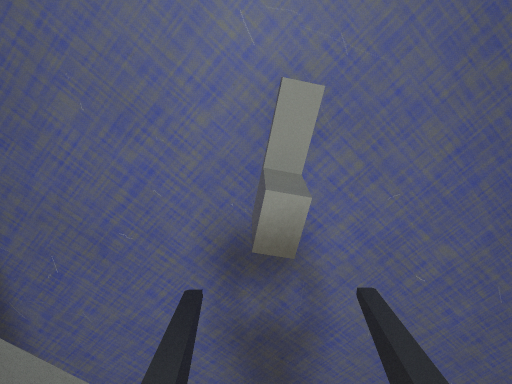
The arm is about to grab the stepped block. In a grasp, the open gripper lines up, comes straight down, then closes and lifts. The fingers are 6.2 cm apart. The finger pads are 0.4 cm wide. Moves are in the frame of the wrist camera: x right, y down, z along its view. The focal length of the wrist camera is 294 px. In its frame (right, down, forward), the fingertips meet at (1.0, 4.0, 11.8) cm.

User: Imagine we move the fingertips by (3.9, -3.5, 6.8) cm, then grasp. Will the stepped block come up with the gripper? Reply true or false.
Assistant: false

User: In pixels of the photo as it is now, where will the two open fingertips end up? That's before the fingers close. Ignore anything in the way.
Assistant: (283, 200) and (381, 199)

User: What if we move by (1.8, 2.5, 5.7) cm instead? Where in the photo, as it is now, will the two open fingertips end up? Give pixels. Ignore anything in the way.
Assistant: (249, 301) and (353, 300)

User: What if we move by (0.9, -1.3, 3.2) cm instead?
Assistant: (231, 246) and (352, 245)

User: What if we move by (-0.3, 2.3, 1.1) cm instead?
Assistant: (199, 335) and (340, 334)

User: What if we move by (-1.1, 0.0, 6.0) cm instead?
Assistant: (201, 258) and (303, 257)

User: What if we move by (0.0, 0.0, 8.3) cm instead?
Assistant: (224, 251) and (315, 250)
